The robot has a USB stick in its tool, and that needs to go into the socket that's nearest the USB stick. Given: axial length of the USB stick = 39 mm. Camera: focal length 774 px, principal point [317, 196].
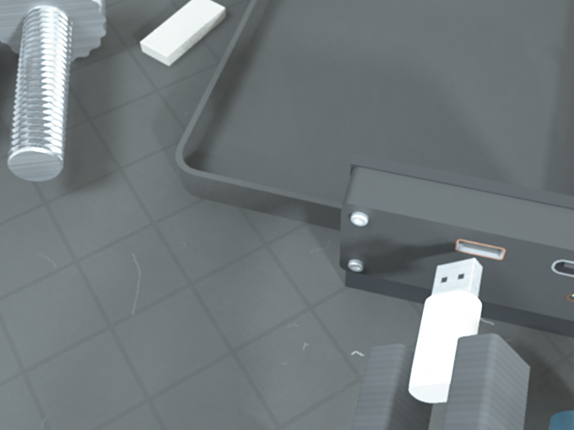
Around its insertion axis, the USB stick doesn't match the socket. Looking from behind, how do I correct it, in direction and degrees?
Clockwise by 39°
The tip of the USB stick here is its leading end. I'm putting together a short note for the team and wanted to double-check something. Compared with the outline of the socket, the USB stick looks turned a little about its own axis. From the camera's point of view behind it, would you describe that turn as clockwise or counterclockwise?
Counterclockwise
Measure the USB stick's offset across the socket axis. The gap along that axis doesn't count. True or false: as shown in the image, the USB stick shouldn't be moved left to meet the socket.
True
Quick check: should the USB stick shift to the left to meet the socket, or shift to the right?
It should shift to the right.
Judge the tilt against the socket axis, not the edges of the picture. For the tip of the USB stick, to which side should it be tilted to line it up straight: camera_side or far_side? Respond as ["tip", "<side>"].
["tip", "camera_side"]
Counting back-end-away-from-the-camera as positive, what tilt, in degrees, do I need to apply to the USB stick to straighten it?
3 degrees
